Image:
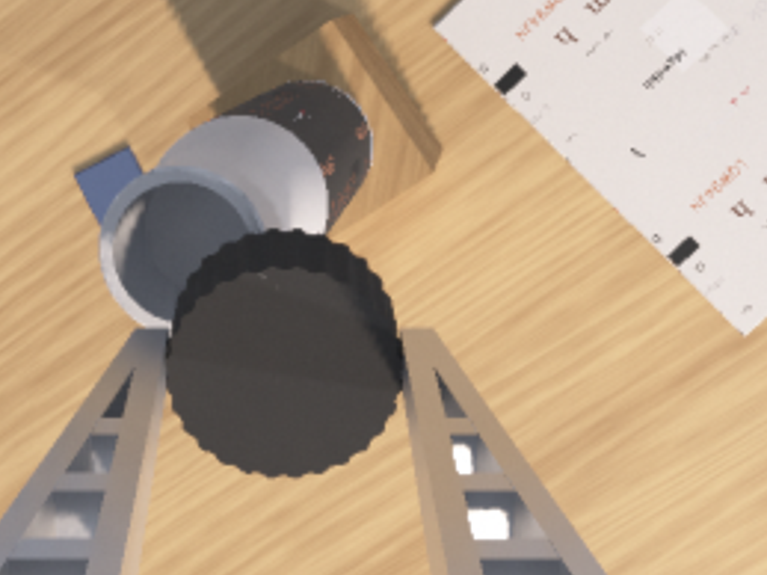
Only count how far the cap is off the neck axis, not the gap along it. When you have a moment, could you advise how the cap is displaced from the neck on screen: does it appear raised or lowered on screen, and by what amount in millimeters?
Lowered, 10 mm
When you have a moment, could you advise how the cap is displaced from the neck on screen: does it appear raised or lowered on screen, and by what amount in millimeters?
Lowered, 10 mm
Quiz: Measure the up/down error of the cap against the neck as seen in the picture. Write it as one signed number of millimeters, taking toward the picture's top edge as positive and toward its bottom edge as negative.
-10 mm
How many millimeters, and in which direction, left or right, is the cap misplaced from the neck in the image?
16 mm, right
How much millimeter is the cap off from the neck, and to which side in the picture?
16 mm to the right
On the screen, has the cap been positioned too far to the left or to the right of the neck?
It has been positioned too far to the right.
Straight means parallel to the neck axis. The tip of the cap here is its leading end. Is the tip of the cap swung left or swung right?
It's swung left.
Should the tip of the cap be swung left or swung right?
It should be swung right.
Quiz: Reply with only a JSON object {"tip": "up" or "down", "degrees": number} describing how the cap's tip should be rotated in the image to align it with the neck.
{"tip": "down", "degrees": 12}
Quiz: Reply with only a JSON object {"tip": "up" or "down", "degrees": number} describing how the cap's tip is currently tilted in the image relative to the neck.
{"tip": "up", "degrees": 12}
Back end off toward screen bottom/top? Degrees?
Toward screen bottom, 12°
